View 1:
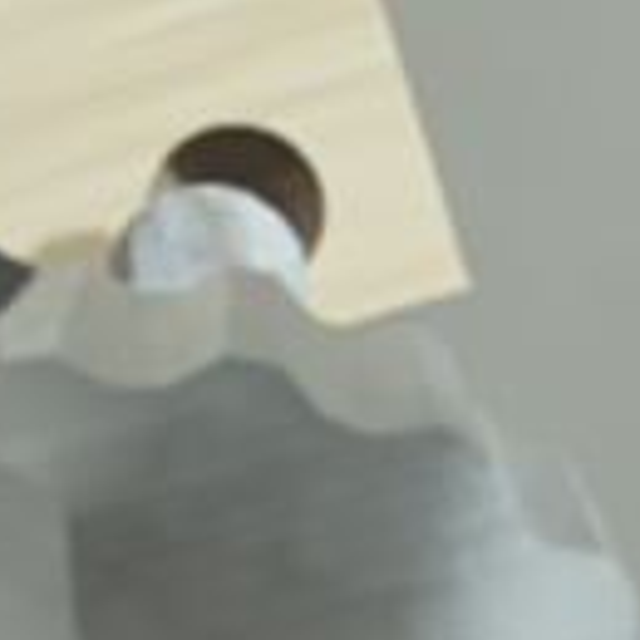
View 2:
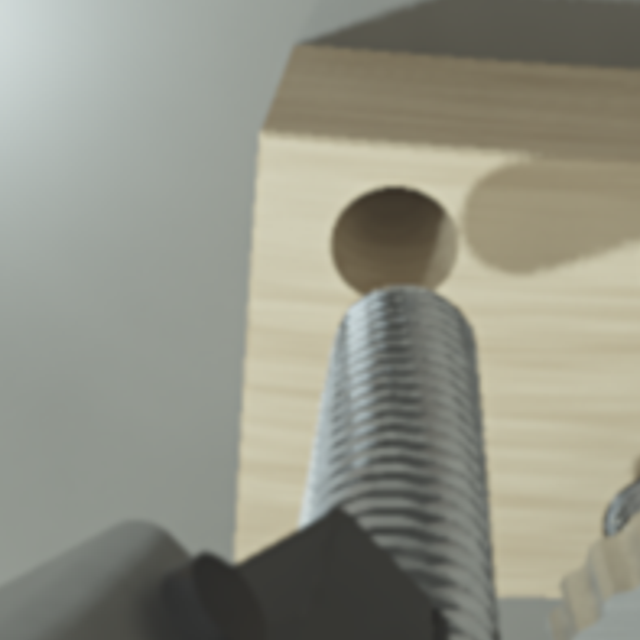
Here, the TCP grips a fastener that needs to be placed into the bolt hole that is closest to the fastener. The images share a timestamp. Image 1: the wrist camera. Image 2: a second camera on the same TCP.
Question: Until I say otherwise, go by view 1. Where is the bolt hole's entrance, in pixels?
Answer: [236, 211]
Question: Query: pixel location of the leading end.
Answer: [206, 281]
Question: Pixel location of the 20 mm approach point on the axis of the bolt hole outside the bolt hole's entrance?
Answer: [228, 264]
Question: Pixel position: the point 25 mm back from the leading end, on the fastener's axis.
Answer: [197, 368]
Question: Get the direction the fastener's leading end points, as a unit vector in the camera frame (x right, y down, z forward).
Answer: [0.00, -0.43, 0.90]
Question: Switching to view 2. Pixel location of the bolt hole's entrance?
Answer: [394, 245]
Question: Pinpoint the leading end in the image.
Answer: [404, 346]
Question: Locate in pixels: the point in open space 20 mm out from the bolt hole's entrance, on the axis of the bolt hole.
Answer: [395, 304]
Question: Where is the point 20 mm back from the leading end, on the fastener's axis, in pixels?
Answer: [400, 437]
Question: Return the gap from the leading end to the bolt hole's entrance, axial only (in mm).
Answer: 28.7
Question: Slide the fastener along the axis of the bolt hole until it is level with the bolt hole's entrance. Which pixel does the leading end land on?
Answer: [401, 255]
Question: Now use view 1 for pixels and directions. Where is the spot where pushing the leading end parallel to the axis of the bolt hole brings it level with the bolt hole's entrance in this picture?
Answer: [221, 201]
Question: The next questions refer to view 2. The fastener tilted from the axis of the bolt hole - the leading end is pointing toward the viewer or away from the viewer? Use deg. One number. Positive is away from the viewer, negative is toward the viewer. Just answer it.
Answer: -1.3
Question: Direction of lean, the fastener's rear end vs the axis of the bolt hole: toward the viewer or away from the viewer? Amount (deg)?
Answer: 1.3° away
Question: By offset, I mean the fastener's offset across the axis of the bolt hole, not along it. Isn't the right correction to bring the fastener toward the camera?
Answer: Yes
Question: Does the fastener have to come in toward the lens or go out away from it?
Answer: in
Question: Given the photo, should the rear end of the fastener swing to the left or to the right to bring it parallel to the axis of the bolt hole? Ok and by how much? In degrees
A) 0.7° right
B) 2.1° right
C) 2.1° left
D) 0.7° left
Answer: B
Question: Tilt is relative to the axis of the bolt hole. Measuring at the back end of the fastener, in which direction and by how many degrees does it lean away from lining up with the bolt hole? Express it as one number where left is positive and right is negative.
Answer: +2.1°
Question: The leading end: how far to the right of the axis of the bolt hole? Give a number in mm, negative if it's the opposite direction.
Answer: 0.9
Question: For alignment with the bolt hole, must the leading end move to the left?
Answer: yes
